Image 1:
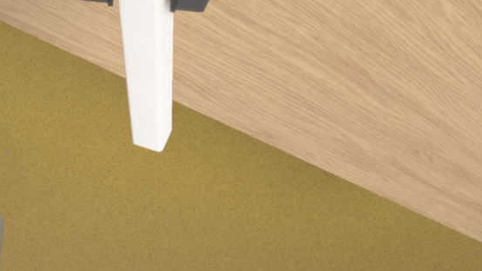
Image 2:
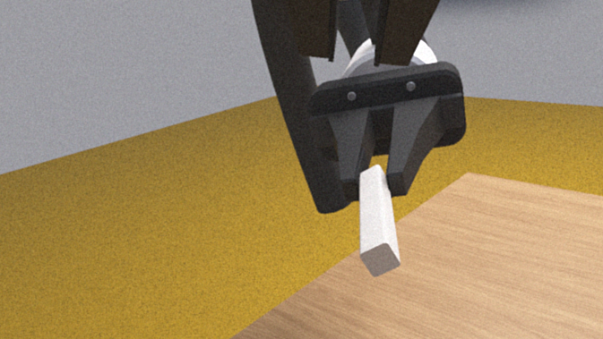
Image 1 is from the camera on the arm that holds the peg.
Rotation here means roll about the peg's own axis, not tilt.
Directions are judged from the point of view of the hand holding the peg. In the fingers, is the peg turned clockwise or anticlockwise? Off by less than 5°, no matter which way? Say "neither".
Clockwise

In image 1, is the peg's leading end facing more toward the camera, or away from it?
Away

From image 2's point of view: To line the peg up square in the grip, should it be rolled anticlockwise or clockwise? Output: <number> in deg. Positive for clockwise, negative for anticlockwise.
19

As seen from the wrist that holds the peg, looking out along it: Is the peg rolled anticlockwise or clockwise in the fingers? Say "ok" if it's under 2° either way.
Clockwise

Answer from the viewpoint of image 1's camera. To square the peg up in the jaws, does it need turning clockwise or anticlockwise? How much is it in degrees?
Anticlockwise, 19°
